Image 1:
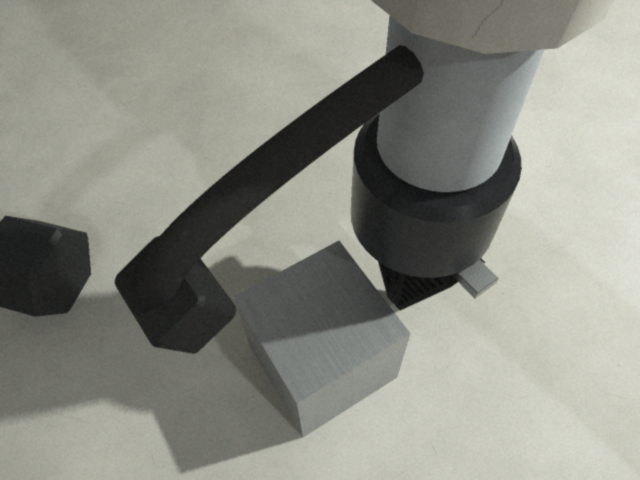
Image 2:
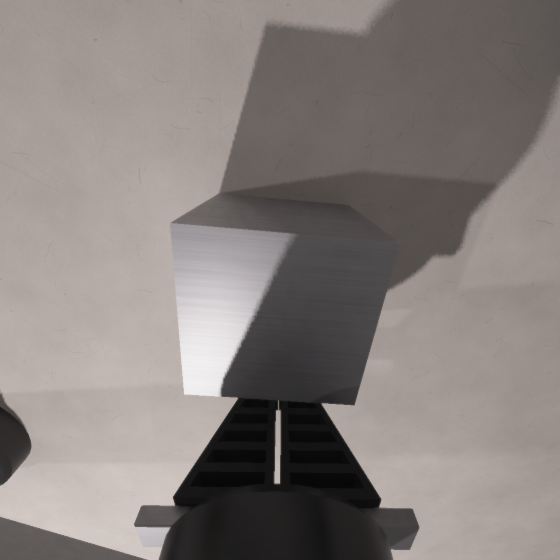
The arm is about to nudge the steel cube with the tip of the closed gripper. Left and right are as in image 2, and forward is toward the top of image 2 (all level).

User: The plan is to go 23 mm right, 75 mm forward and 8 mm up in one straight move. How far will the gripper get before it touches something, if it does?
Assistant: About 19 mm
